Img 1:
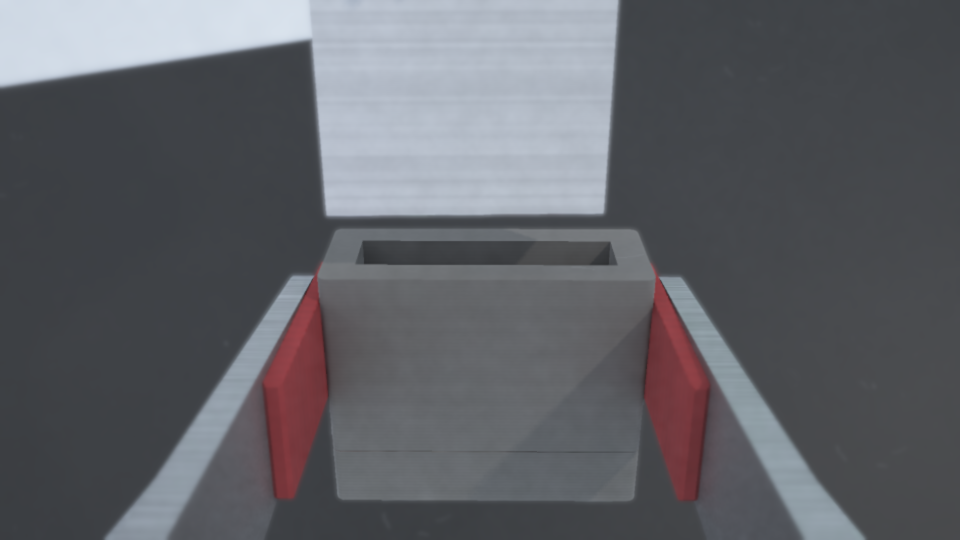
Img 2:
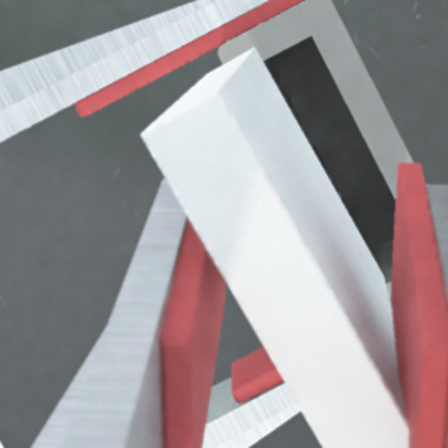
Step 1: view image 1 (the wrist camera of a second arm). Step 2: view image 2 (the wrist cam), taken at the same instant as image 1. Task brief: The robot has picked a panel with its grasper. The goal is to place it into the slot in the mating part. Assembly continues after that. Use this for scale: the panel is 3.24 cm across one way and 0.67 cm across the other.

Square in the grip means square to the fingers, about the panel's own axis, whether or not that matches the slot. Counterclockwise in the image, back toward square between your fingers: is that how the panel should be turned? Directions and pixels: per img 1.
No
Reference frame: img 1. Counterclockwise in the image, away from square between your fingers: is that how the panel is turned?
Yes
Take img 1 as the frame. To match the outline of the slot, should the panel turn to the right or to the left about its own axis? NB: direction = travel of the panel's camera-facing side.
left
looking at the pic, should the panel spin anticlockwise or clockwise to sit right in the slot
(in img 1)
clockwise
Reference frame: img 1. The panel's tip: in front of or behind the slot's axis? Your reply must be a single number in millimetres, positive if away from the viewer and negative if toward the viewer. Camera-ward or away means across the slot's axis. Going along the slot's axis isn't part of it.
-5.5
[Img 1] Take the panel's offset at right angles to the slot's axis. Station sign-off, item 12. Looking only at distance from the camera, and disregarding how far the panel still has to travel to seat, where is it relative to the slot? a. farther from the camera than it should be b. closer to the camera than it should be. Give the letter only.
b
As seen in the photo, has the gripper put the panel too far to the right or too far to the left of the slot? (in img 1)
It has put it too far to the left.
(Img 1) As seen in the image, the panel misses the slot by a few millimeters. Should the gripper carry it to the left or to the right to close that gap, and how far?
To the right, 2.6 mm
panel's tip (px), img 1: (465, 205)
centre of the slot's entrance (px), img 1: (486, 252)
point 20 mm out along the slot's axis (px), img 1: (486, 101)
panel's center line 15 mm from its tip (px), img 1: (464, 81)
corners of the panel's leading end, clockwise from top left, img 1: (333, 196), (595, 194), (603, 214), (326, 217)
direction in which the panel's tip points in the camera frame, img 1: [0.00, 0.90, 0.43]
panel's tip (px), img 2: (296, 176)
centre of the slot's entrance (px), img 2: (344, 164)
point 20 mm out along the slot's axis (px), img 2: (348, 188)
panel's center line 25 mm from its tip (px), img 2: (293, 212)
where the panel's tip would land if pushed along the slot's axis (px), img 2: (297, 166)
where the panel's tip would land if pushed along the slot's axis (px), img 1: (465, 271)
